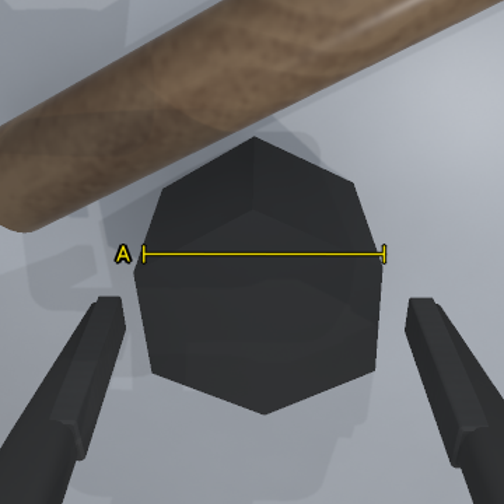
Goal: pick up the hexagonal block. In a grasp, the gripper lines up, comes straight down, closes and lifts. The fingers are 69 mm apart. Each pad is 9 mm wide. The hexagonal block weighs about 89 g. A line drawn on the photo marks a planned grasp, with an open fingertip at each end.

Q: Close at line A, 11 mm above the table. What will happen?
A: It's held firmly, and lifts cleanly.
